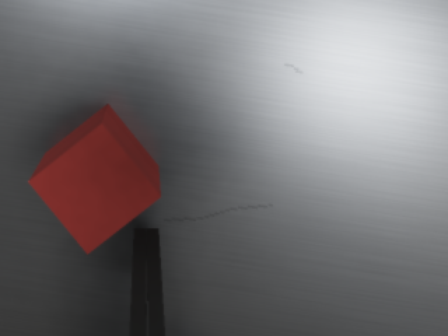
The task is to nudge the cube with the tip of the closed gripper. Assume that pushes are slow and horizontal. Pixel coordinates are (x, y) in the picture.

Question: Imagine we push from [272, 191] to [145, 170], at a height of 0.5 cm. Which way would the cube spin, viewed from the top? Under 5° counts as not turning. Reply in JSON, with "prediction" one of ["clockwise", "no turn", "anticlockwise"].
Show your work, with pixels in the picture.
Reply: In the picture, it goes mostly left.
The center of mass is at [98, 173]. Projected to the push's height, it's at [100, 164].
The push's line passes through the center of mass.
Pushing left, through the center of mass, slides it with almost no turn.
Answer: {"prediction": "no turn"}
